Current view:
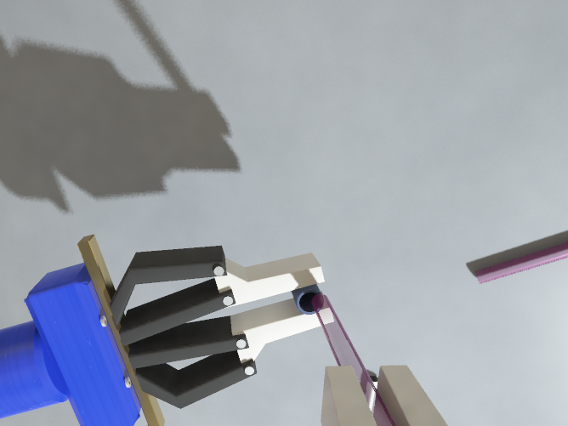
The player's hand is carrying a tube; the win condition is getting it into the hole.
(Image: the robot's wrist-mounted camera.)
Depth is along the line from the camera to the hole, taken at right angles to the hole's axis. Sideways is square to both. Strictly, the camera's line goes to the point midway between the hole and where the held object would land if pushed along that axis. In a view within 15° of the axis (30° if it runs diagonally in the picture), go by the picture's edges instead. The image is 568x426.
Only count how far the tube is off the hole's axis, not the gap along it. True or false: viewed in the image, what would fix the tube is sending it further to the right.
False
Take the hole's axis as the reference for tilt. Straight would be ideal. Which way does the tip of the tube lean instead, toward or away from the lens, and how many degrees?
Away from the lens, 3°
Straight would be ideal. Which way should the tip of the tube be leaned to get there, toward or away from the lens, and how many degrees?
Toward the lens, 3°
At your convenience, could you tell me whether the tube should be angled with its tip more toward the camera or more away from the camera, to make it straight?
Toward
